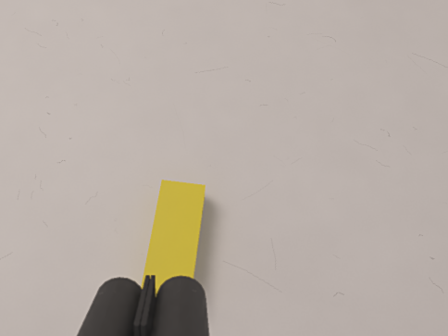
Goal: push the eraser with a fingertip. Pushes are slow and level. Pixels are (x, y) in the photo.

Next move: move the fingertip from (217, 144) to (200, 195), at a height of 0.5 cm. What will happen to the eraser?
It slides along with almost no turn.
